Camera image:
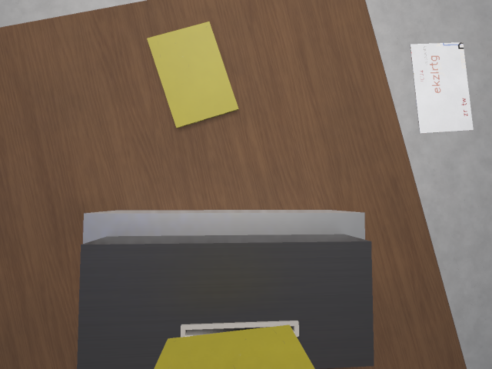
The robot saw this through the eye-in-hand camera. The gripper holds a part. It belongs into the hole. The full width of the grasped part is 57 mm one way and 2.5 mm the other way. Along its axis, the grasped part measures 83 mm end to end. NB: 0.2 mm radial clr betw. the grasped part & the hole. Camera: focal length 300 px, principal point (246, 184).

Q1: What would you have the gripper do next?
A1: Swing the part's back end 2.4 degrees farther from the camera, pivoting on its leading end. Twist it 4.8 degrees clockwise, as seen from its back end. Move the part 5.5 mm right and 7.0 mm farther from the camera. Then slide it straight in.
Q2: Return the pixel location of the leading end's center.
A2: (229, 334)
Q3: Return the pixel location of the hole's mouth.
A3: (240, 331)
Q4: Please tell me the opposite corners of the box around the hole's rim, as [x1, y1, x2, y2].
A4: [185, 326, 294, 336]
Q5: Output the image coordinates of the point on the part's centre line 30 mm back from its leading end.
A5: (231, 366)
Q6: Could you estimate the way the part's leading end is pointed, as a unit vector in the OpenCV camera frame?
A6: [-0.07, 0.09, 0.99]
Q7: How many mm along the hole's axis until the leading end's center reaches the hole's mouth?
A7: 17.3 mm
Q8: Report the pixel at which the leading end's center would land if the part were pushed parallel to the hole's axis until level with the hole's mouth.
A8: (228, 319)
